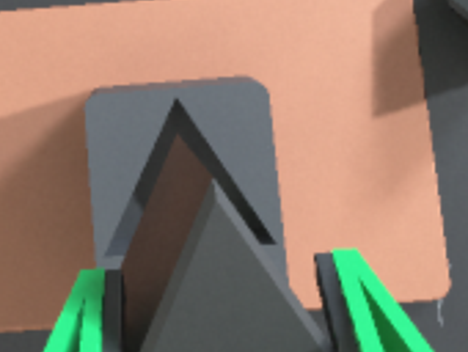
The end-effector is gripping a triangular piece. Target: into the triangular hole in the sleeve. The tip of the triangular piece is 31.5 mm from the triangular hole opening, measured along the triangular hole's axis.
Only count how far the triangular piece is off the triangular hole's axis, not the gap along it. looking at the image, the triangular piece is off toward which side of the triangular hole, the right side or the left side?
the left side

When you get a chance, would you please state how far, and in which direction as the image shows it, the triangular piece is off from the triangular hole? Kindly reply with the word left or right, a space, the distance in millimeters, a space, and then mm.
left 1.2 mm

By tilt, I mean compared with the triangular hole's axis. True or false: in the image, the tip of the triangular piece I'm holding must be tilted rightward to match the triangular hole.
True

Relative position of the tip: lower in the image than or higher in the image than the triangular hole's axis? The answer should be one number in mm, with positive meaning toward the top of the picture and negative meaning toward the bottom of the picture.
+0.4

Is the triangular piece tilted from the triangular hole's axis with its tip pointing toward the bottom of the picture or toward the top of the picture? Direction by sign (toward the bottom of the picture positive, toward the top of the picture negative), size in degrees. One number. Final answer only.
0
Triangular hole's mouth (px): (185, 198)
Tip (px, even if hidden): (186, 232)
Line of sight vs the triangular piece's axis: 14°
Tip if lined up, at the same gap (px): (194, 235)
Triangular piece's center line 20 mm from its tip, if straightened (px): (193, 263)
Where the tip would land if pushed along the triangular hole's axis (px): (179, 196)
